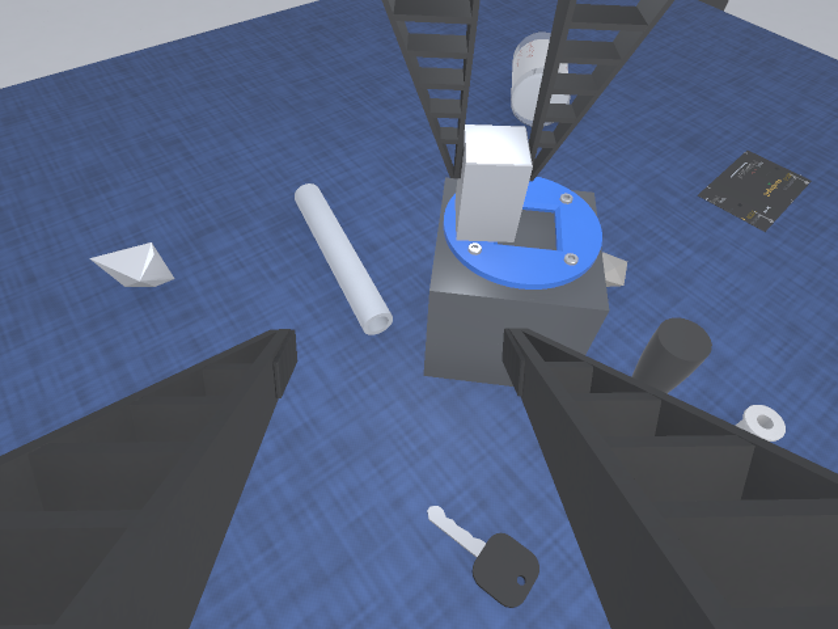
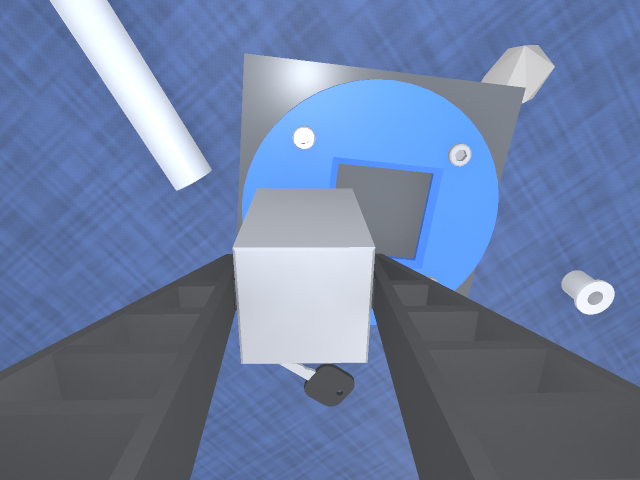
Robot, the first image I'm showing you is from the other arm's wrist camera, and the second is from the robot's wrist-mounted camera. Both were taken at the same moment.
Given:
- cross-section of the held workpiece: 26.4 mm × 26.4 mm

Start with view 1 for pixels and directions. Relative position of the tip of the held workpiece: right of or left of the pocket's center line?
Left

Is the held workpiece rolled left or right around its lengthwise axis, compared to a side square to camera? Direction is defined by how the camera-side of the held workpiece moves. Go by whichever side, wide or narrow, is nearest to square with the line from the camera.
Right

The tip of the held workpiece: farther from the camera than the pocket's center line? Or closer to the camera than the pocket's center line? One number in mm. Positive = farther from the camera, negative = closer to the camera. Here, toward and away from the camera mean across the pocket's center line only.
-8.6

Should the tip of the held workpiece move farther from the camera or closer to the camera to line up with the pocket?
Farther

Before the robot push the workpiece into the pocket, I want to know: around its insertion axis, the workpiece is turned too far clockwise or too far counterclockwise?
Too far counterclockwise

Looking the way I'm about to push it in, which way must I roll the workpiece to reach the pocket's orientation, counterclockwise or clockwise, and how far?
Clockwise, 6°.
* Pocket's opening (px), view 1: (527,223)
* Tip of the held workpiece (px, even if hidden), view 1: (483,222)
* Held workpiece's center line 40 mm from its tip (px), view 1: (495,149)
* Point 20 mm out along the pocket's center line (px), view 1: (536,191)
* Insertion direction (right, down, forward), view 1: [-0.03, 0.60, 0.80]
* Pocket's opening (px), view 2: (379,216)
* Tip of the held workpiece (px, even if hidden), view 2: (305,232)
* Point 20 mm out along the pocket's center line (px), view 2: (392,241)
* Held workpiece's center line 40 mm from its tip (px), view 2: (304,302)
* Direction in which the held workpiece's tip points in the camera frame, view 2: [-0.03, -0.38, 0.92]
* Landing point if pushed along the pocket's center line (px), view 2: (305,227)
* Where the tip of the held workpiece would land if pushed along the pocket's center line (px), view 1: (482,227)

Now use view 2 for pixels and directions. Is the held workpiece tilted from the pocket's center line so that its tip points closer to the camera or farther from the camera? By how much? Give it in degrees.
0 deg
